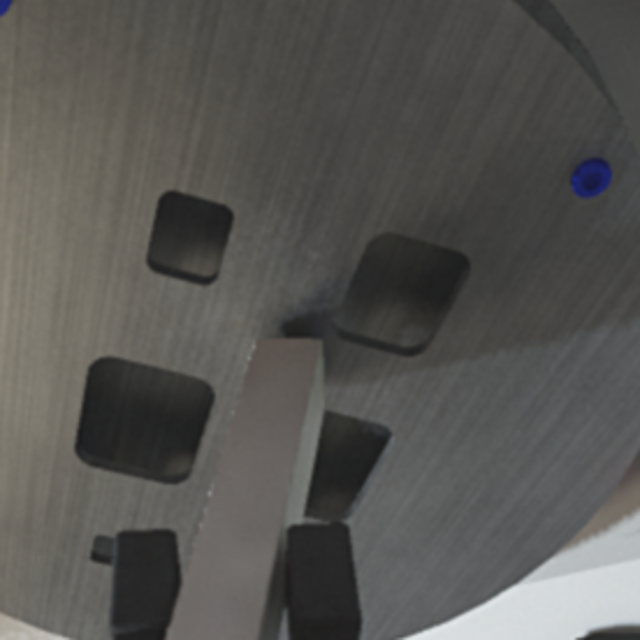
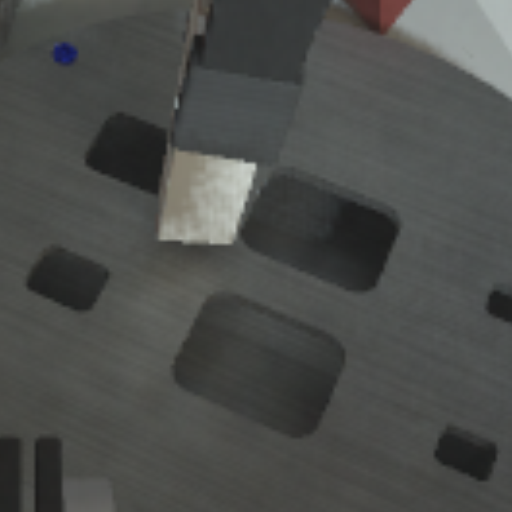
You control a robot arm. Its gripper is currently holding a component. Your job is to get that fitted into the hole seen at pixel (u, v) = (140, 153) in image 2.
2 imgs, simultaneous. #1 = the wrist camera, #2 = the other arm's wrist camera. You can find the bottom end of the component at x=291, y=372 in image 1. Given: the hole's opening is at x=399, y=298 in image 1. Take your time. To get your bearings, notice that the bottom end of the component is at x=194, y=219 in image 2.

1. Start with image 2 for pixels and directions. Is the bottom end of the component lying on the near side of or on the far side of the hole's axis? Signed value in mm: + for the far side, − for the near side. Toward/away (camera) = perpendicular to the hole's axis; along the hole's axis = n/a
-19.4

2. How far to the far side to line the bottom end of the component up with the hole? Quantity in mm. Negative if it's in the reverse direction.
19.4

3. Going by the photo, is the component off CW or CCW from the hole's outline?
It's off 22° CCW.

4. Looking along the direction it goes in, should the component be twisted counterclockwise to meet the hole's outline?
No.

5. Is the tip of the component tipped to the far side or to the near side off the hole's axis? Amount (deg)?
7° to the far side

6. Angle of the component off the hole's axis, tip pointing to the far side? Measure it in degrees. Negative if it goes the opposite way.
7

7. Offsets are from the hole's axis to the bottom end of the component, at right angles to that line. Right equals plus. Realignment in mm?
-16.2 mm

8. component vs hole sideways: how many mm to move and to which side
16.2 mm, left
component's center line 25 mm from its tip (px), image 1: x=271, y=452
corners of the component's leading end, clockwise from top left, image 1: x=259, y=339, x=318, y=339, x=320, y=404, x=265, y=402
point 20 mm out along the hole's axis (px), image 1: x=405, y=363
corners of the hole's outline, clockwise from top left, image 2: x=113, y=108, x=201, y=144, x=169, y=201, x=78, y=164
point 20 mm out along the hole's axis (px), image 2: x=151, y=97
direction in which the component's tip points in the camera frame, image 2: [0.02, 0.39, 0.92]
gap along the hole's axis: 3.9 mm
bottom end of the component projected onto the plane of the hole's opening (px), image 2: x=192, y=228
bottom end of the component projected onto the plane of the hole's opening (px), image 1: x=291, y=360

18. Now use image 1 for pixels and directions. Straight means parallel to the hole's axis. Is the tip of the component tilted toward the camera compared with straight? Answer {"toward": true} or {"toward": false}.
{"toward": false}

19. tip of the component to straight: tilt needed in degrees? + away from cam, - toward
-3°

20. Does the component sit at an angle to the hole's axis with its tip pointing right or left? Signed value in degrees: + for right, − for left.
7

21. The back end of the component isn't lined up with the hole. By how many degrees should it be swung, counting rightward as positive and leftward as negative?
+7°
